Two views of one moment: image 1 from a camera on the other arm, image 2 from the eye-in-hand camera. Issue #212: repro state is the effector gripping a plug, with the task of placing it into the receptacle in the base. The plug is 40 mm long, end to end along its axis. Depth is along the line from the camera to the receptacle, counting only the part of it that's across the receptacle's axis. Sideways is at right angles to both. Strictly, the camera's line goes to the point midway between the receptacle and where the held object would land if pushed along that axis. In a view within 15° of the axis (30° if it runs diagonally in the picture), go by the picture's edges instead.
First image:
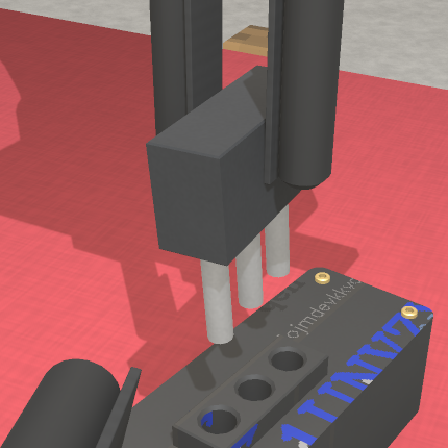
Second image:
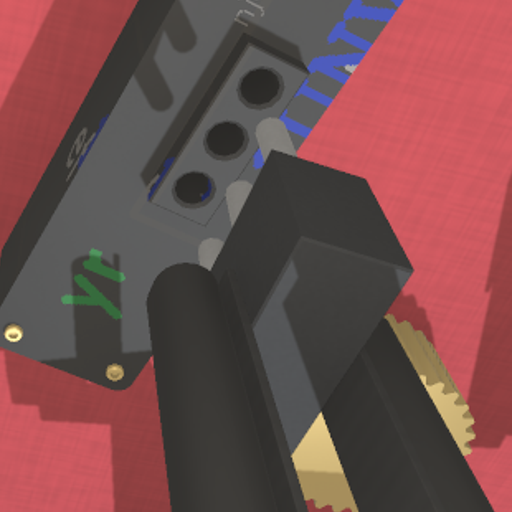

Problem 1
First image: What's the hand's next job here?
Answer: Swing the plug's rear end 2.9° to the right, pivoting on its leading end. Roll it 8.8° clockwise, as seen from its rear end. Move the plug 1 mm to the right and 1 mm toward the viewer. Then slide it straight in.

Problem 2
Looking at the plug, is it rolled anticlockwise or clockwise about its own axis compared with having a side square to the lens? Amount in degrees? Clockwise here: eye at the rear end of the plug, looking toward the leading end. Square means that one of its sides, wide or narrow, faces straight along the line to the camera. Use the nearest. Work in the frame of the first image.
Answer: clockwise, 29.6°
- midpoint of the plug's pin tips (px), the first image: [250, 301]
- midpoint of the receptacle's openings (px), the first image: [254, 387]
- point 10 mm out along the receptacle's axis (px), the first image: [255, 349]
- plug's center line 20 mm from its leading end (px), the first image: [245, 212]
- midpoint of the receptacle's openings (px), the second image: [226, 140]
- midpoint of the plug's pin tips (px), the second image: [240, 192]
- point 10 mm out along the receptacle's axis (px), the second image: [235, 166]
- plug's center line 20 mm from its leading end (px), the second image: [258, 268]
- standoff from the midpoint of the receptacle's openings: 21 mm
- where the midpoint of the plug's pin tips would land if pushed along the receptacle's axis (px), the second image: [220, 135]
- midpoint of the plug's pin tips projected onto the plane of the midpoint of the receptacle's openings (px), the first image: [250, 383]

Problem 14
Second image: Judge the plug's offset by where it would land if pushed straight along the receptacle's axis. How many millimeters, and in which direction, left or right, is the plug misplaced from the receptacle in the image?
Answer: 1 mm, left

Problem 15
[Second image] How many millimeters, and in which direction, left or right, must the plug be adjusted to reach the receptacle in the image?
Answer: 1 mm, right
